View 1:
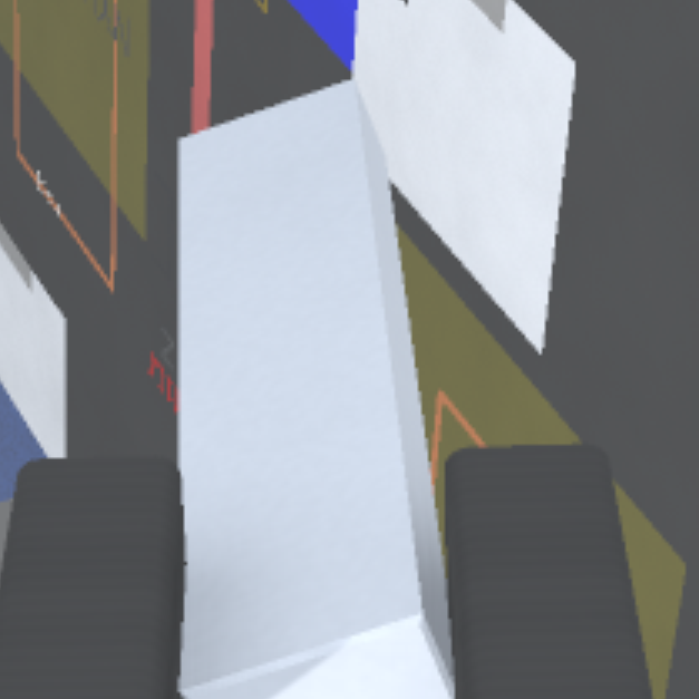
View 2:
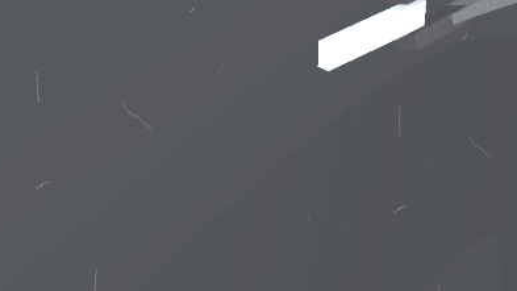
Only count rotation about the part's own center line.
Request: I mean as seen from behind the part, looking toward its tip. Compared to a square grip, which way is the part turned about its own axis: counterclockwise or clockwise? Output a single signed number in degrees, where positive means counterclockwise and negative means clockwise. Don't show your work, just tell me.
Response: 18

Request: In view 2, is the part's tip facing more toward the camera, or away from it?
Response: toward
